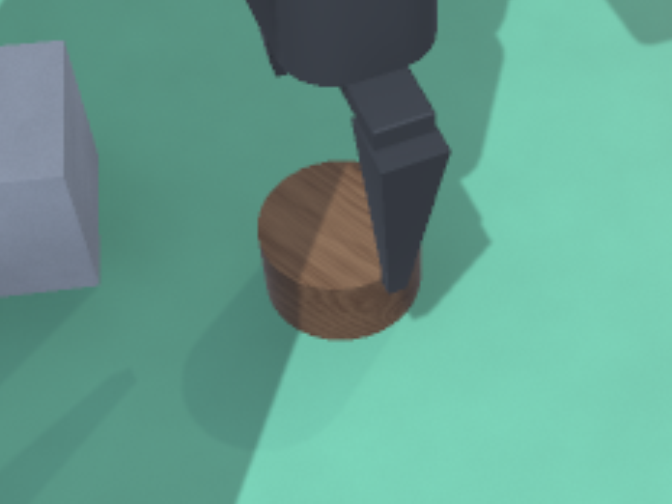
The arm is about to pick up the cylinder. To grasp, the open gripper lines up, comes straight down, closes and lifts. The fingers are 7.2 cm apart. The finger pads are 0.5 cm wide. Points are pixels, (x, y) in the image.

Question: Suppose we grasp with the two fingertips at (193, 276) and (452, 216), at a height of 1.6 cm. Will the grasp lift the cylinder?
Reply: Yes
